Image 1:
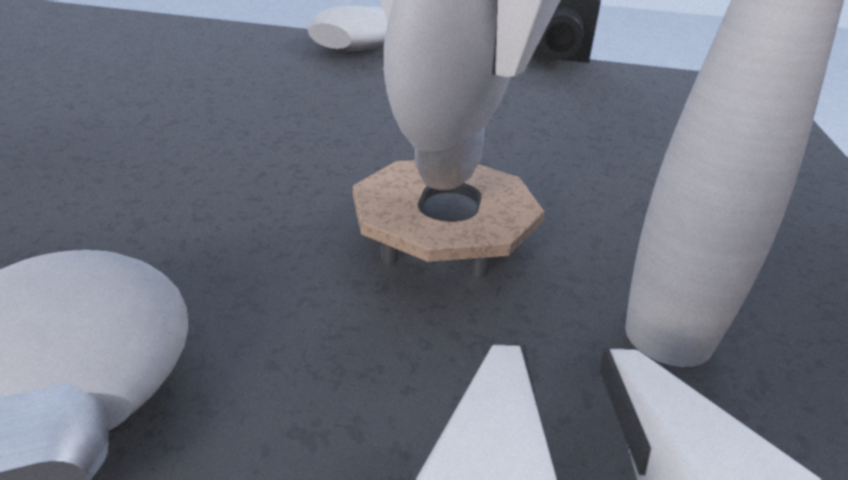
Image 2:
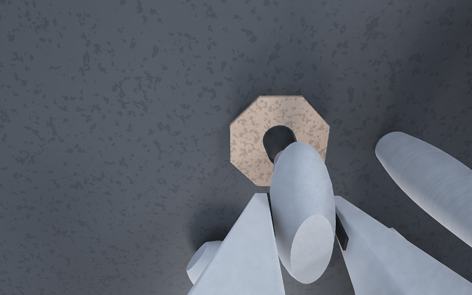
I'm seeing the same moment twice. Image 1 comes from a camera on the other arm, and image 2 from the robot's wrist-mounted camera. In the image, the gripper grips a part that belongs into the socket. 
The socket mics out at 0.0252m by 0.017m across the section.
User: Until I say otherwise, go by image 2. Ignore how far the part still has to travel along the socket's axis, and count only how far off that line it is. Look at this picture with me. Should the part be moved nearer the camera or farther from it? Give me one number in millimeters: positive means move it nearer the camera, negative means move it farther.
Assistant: +6 mm

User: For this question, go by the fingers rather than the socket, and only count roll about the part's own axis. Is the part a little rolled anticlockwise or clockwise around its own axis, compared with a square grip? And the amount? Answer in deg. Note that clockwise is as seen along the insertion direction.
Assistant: 0.0 deg
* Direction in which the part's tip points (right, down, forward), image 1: [-0.05, 0.84, 0.54]
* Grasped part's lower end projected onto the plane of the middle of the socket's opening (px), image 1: (445, 208)
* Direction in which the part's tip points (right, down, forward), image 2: [0.04, -0.41, 0.91]
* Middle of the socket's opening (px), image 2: (281, 146)
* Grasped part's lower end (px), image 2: (285, 163)

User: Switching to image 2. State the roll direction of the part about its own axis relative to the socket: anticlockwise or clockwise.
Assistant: Clockwise

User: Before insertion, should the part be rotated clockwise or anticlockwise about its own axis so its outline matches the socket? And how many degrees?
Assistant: 23.6 deg anticlockwise
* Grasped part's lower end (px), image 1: (447, 176)
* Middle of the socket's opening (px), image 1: (450, 200)
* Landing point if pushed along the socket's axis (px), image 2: (283, 155)

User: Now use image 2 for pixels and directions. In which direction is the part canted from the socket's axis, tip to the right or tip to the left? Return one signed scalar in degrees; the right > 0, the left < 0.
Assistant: +0.1

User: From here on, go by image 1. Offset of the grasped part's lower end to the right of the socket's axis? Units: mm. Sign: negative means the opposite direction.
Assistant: -1

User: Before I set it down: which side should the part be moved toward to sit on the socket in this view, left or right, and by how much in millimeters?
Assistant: Right, 1 millimeter
